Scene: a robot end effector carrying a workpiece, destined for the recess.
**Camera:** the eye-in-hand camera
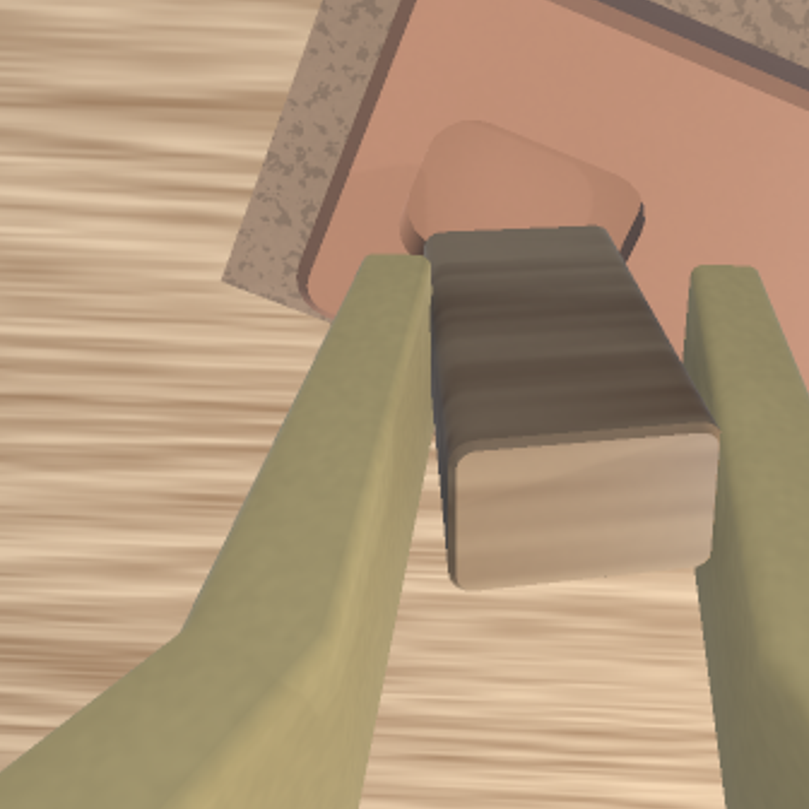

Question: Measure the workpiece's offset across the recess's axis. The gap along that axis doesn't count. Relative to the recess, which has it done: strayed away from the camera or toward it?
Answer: toward
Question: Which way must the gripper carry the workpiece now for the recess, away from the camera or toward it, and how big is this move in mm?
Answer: Away from the camera, 1 mm.
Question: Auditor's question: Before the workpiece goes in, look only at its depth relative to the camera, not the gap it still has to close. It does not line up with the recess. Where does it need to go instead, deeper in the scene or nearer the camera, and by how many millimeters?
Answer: Deeper in the scene, 1 mm
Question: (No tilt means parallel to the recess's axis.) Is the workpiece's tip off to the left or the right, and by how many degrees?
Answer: The left, 10.8°
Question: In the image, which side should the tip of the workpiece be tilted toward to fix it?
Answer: Right
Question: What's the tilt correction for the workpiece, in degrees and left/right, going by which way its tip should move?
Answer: 10.8° right
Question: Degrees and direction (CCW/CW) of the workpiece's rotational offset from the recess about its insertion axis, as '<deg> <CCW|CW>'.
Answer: 21.5 CCW
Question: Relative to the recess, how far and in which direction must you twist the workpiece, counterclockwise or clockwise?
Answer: Twist it 21.5° clockwise.
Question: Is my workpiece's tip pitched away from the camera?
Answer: Yes.
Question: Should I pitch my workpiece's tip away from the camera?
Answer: No.
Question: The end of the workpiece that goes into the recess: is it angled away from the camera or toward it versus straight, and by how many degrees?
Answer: Away from the camera, 2.6°
